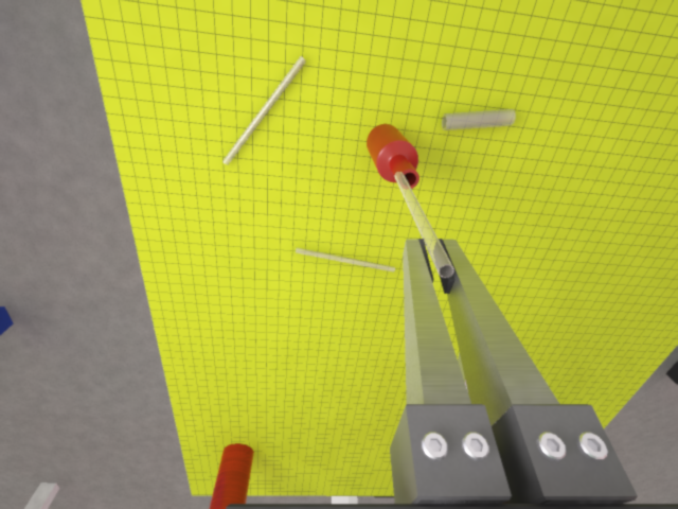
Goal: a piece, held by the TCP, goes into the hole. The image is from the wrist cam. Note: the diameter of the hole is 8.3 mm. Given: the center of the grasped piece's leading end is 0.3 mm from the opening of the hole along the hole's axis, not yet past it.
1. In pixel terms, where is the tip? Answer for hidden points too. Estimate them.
[399, 175]

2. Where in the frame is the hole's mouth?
[409, 179]

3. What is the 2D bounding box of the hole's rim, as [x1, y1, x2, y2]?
[401, 172, 416, 186]

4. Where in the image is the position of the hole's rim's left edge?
[401, 179]

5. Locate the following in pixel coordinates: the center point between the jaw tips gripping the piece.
[428, 245]

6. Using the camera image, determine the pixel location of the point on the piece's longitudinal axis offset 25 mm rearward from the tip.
[406, 191]

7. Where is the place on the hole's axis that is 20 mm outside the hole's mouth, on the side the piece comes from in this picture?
[417, 192]

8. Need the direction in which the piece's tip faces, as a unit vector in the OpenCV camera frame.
[0.00, -0.51, 0.86]

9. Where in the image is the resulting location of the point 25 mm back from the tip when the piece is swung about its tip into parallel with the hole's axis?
[408, 191]

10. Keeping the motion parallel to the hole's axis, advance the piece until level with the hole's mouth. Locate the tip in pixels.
[399, 175]

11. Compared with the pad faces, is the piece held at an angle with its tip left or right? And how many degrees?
0°

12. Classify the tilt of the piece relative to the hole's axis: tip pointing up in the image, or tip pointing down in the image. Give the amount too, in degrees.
1° down

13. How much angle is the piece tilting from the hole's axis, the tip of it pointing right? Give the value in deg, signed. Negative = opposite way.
+3

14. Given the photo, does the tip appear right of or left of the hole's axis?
left

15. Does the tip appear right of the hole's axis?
no

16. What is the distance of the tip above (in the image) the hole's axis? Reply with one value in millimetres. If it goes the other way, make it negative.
+2.3

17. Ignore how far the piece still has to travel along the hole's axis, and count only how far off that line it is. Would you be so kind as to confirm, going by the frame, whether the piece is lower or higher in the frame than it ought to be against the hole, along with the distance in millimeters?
Higher, 2.3 mm
